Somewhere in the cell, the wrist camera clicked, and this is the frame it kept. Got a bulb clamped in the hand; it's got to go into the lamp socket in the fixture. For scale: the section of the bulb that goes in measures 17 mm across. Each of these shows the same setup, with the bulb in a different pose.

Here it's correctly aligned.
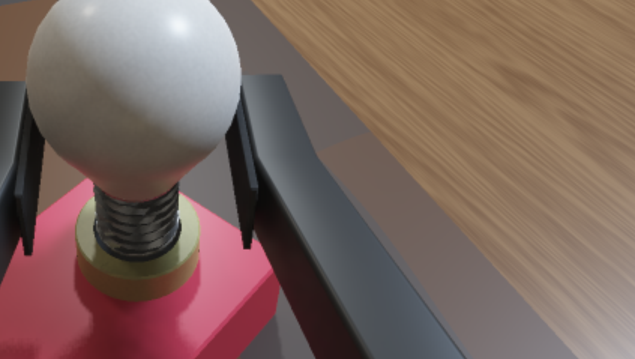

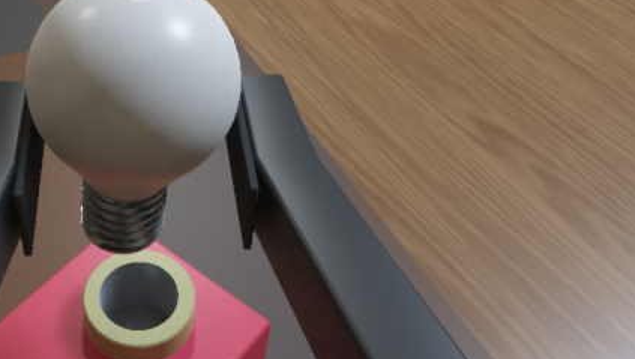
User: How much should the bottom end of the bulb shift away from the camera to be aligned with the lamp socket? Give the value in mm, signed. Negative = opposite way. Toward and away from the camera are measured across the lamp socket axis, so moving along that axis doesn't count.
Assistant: 0
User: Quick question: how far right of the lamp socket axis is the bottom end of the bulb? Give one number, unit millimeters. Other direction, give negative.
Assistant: -3
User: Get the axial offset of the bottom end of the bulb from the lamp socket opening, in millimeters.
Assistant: 26 mm

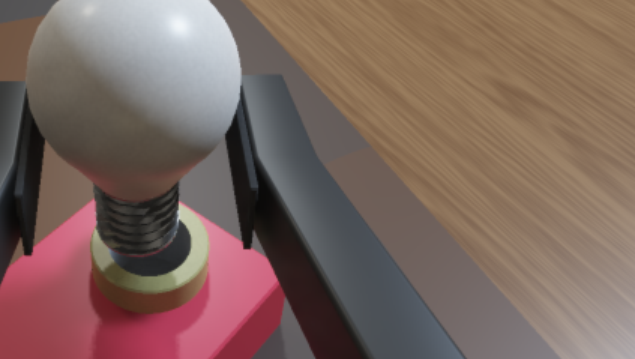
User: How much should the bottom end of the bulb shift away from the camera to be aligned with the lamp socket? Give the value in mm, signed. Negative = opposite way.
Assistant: +3
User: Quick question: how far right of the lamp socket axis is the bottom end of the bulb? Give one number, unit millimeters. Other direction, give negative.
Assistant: -2
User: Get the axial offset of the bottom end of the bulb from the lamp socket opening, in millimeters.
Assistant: 9 mm

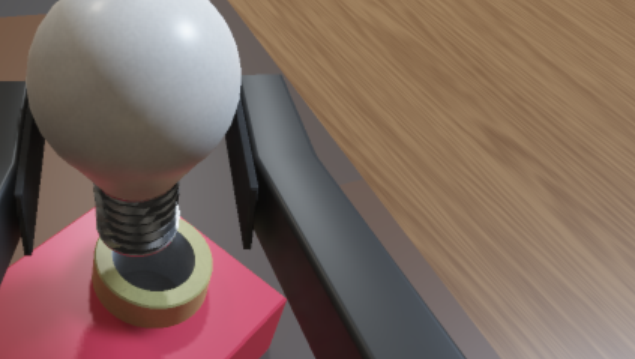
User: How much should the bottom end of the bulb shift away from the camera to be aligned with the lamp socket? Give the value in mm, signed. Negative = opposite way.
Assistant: +2
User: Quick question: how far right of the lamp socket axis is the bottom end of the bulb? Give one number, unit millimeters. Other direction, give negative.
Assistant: -4
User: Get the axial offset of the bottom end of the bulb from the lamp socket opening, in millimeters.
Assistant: 11 mm

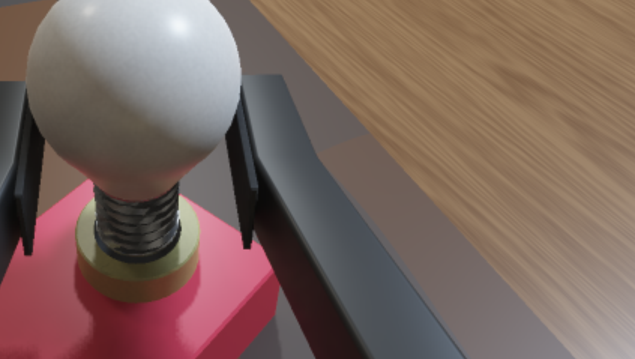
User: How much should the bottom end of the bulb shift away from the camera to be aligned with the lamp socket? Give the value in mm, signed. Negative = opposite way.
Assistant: 0
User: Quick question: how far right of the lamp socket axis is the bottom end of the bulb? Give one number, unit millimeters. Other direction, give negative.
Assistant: 0
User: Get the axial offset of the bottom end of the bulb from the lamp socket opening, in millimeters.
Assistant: 1 mm

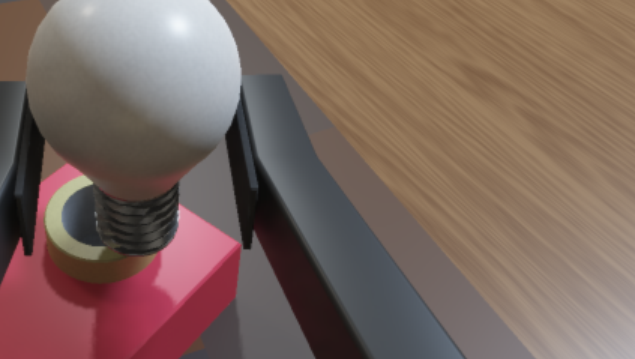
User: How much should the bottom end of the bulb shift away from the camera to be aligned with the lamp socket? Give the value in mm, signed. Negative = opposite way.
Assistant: +9
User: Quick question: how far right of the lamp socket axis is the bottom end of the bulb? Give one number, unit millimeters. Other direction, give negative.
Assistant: +7
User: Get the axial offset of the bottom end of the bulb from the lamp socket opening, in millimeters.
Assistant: 6 mm
